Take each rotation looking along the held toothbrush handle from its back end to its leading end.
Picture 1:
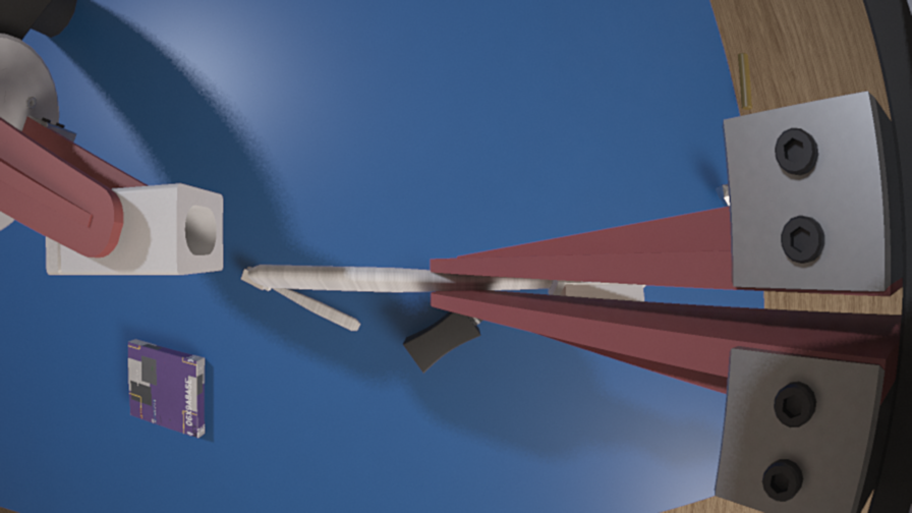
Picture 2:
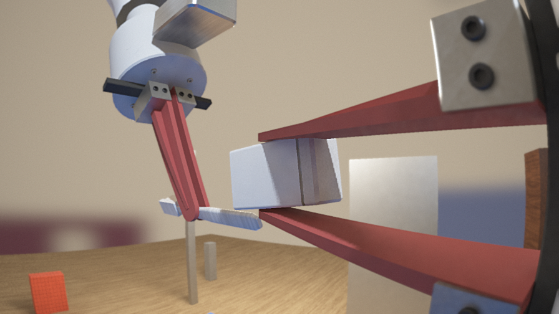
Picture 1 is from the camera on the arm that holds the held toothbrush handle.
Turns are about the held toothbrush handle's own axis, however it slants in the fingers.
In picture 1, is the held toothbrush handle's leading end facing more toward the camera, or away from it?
away

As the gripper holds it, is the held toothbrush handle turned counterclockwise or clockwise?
clockwise

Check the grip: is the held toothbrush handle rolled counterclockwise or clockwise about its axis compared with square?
clockwise
